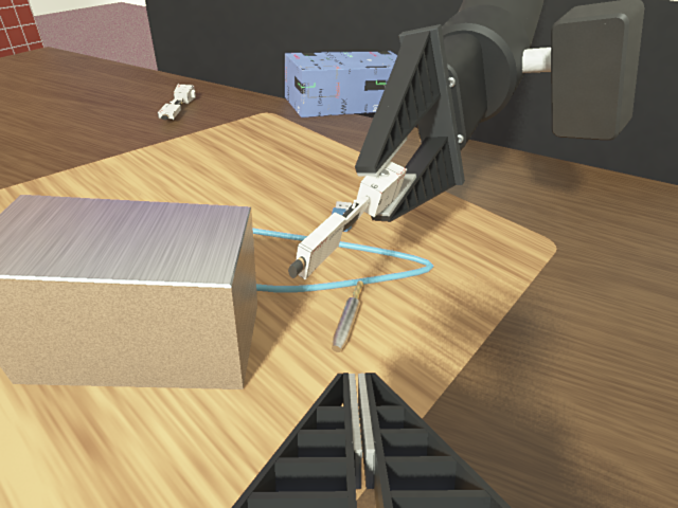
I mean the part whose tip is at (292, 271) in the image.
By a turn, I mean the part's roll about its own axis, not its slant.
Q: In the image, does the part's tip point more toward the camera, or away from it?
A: toward

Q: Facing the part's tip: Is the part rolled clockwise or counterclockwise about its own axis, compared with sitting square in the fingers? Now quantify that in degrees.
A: 27 deg clockwise

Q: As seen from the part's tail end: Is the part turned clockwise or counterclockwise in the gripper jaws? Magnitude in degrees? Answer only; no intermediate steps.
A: 27 deg counterclockwise
